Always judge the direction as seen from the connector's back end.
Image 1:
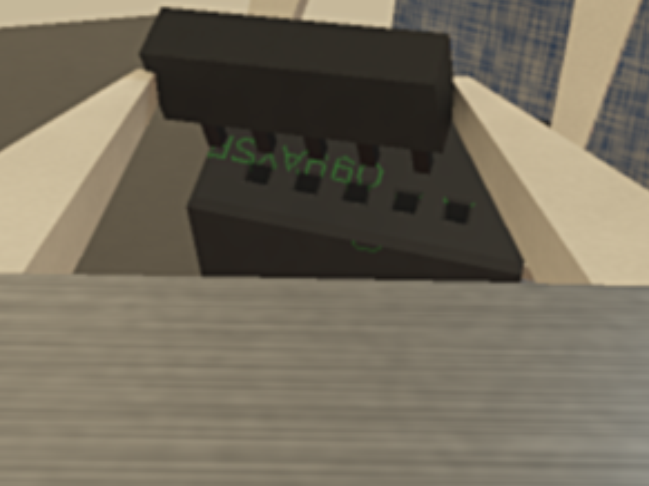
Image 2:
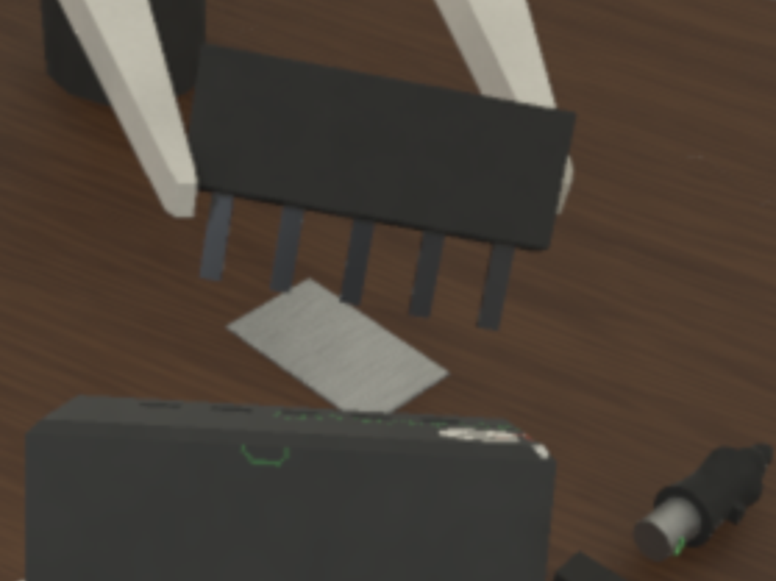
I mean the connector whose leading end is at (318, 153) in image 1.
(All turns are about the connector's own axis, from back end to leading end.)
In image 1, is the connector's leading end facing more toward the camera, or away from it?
Away
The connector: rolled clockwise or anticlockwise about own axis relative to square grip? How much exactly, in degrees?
Clockwise, 15°
